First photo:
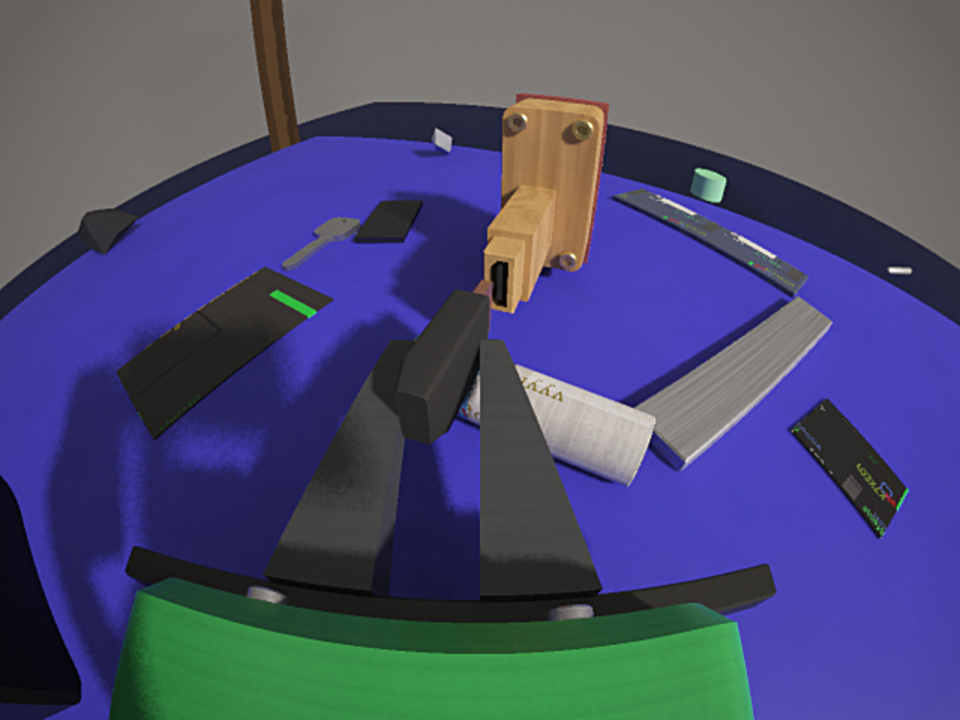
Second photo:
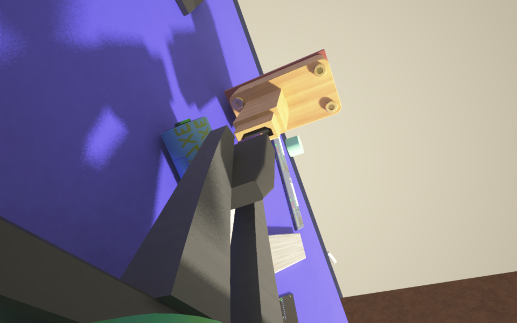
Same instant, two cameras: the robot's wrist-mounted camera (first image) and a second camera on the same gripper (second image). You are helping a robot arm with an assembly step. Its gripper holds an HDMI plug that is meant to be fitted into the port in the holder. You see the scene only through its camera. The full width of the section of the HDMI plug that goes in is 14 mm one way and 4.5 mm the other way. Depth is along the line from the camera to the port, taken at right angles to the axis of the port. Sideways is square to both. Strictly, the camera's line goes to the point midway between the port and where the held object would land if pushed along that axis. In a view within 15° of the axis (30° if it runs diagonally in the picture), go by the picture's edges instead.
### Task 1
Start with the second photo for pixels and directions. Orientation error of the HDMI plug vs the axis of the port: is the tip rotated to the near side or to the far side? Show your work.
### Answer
Tip at [251, 141]
30 mm back along its center line: [243, 177]
If it were straight, that would be at [236, 179]
The difference has a component of 4.2 px to the near side
At about 2.81 px/mm, that's 4.2 / 2.81 = 1.5 mm
Its rear end leans asin(1.5 / 30) = 3° that way, so its tip points to the far side
So: Far side
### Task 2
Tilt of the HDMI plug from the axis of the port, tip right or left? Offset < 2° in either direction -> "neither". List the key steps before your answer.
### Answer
Tip at [251, 141]
30 mm back along its center line: [243, 177]
If it were straight, that would be at [236, 179]
The difference has a component of 5.7 px right
At about 3.32 px/mm, that's 5.7 / 3.32 = 1.7 mm
Its rear end leans asin(1.7 / 30) = 3° that way, so its tip points left
So: Left
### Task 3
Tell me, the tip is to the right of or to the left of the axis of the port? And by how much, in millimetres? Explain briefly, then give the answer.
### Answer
Tip at [251, 141], port at [256, 135]
Gap along the axis ≈ 10.0 mm
Pushed straight in, it lands at [255, 133]
Its miss has a component of 1.8 px left
Scale that way ≈ 2.3 px/mm
Offset = 1.8 / 2.3 = 0.8 mm
So: 0.8 mm left
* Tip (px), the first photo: [483, 304]
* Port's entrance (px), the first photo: [498, 284]
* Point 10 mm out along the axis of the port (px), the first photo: [487, 305]
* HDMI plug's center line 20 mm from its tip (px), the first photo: [454, 351]
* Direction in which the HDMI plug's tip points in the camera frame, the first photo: [0.31, -0.60, 0.74]
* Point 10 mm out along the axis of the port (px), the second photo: [252, 144]
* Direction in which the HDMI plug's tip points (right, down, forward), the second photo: [0.06, -0.42, 0.90]
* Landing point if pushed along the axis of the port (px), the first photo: [494, 283]
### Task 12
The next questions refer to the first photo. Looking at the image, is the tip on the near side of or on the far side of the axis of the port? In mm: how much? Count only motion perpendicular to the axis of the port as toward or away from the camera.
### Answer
0.5 mm to the far side
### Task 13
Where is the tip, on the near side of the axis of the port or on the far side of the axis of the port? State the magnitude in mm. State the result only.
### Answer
0.5 mm to the far side
